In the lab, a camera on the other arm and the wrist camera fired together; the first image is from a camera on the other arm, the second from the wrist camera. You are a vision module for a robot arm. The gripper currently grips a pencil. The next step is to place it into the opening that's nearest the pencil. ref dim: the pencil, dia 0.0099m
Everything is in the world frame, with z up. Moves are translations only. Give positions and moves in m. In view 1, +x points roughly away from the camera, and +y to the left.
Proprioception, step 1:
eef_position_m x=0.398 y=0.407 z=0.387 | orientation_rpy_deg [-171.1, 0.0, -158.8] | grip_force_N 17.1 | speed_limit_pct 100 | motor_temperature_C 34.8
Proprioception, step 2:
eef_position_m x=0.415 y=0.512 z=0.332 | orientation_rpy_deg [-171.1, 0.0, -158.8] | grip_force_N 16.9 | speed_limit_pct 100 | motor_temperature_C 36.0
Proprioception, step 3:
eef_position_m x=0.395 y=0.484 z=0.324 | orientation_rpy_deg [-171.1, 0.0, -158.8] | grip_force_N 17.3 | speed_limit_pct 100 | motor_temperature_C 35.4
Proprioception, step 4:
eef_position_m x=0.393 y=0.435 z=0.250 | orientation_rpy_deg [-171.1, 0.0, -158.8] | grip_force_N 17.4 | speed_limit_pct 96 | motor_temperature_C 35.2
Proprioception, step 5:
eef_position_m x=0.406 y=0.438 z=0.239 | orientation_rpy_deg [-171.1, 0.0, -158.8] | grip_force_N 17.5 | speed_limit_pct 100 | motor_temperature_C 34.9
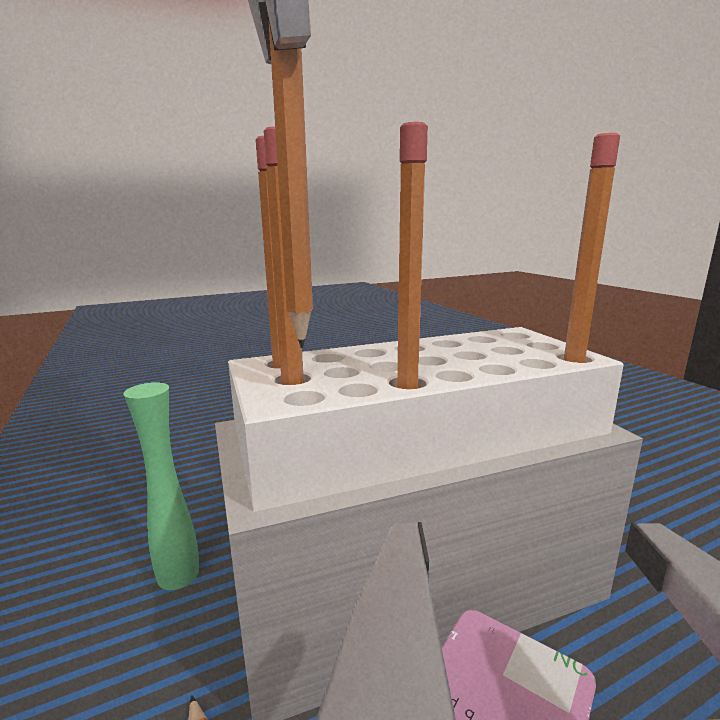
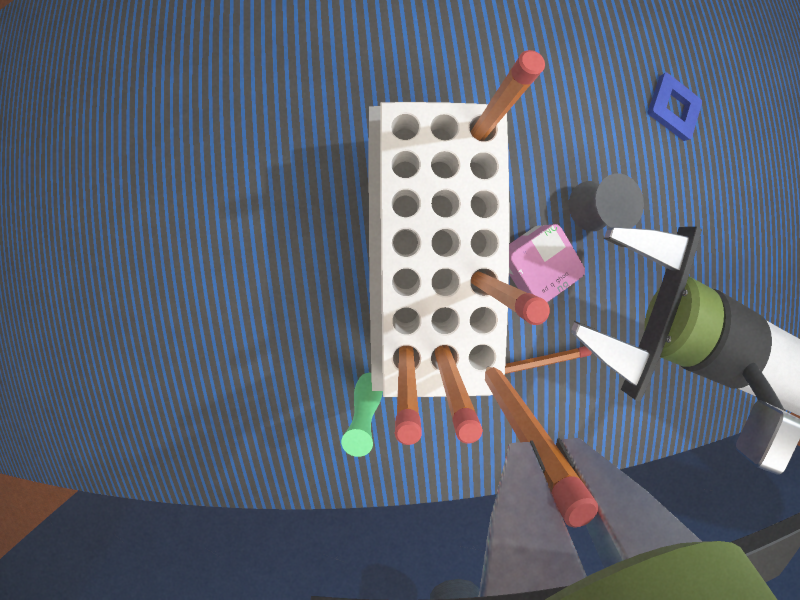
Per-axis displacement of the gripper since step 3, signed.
x=0.011 y=-0.046 z=-0.085

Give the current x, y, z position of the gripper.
x=0.406 y=0.438 z=0.239

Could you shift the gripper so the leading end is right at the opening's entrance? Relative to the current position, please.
x=-0.001 y=0.000 z=-0.020
